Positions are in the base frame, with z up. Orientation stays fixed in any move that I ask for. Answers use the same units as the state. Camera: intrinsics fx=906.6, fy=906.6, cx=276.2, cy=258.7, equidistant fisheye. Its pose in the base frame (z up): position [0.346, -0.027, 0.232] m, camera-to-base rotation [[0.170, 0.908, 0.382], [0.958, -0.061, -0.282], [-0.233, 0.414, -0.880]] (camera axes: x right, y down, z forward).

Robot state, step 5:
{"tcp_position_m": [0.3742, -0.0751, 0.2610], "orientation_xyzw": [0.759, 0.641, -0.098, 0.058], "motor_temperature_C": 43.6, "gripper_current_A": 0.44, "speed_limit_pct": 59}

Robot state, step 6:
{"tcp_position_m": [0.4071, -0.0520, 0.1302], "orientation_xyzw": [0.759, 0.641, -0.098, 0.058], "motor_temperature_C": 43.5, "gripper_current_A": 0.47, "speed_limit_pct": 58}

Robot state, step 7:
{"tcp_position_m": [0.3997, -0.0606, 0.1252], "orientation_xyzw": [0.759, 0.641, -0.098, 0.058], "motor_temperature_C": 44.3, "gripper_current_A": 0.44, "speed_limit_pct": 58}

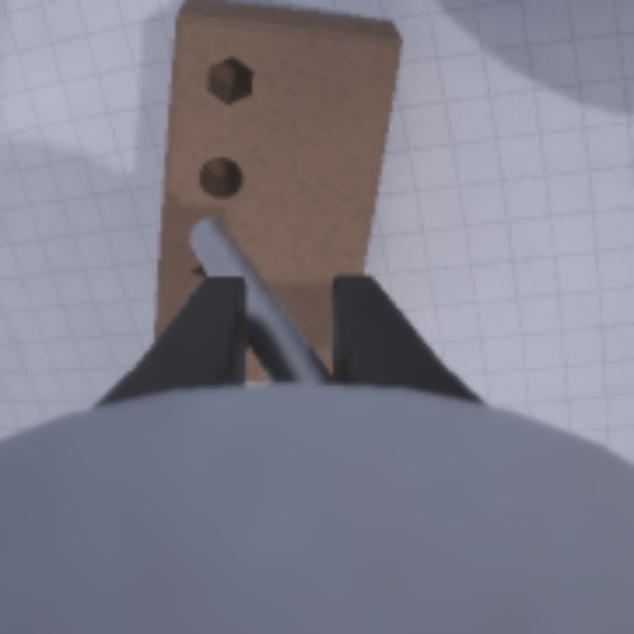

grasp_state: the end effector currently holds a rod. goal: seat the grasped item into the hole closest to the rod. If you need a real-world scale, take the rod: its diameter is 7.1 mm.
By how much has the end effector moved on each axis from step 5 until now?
[0.0255, 0.0145, -0.1358]

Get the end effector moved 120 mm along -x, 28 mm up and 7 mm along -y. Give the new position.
[0.2797, -0.0676, 0.1532]
